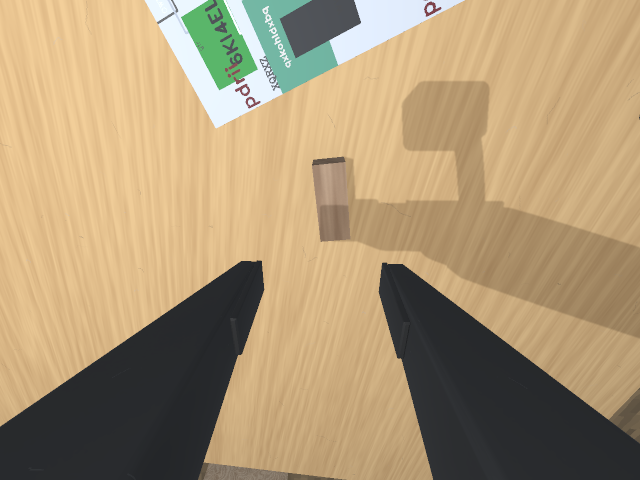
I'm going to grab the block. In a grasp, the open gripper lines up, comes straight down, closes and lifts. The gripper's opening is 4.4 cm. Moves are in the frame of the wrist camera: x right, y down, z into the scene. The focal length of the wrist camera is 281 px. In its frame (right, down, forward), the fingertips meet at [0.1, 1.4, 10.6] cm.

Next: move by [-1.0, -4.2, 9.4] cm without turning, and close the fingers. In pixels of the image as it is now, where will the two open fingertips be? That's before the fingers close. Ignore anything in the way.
[276, 200] and [337, 201]

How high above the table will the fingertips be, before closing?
1.3 cm

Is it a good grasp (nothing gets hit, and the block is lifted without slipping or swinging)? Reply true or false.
false

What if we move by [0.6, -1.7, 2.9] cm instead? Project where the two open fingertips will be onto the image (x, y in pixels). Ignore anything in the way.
[288, 232] and [380, 234]

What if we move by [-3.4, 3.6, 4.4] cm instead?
[216, 332] and [298, 334]

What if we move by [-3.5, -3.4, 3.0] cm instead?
[202, 197] and [293, 198]

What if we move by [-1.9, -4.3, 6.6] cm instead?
[253, 192] and [325, 193]
